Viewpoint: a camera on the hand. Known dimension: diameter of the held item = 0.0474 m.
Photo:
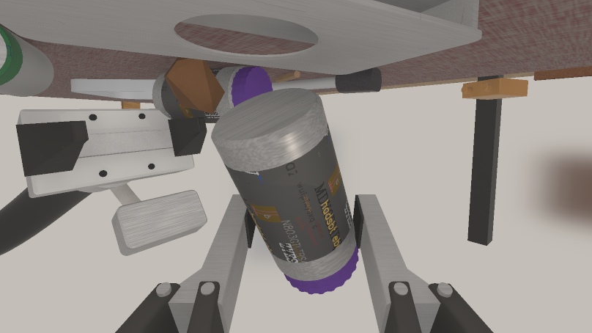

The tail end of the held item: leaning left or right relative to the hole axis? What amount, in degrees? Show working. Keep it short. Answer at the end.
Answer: Leading end at [264, 110]
50 mm back along its center line: [298, 199]
If it were straight, that would be at [263, 230]
The difference has a component of 37.6 px right
At about 2.17 px/mm, that's 37.6 / 2.17 = 17.3 mm
Its tail end leans asin(17.3 / 50) = 20° that way, so its leading end points left
=> 20° right
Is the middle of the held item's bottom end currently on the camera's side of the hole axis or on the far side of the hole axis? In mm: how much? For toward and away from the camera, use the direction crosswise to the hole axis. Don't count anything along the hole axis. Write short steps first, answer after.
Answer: Leading end at [264, 110], hole at [249, 42]
Gap along the axis ≈ 24.7 mm
Pushed straight in, it lands at [264, 48]
Its miss has a component of 5.2 px away from the camera
Scale that way ≈ 0.7 px/mm
Offset = 5.2 / 0.7 = 7.4 mm
=> 7.4 mm to the far side
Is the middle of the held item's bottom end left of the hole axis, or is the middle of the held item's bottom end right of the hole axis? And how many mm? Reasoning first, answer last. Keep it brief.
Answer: Leading end at [264, 110], hole at [249, 42]
Gap along the axis ≈ 24.7 mm
Pushed straight in, it lands at [264, 48]
Its miss has a component of 14.9 px right
Scale that way ≈ 2.62 px/mm
Offset = 14.9 / 2.62 = 5.7 mm
=> 5.7 mm right
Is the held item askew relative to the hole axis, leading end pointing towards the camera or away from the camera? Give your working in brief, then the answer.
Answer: If it were straight, the held item would be seen about 87° from end-on
It's seen about 111° from end-on
Its tail end leans 111 - 87 = 24° away from the camera, so its leading end points towards the camera
=> towards
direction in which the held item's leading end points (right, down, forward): [-0.27, -0.82, -0.51]
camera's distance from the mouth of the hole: 11.5 cm
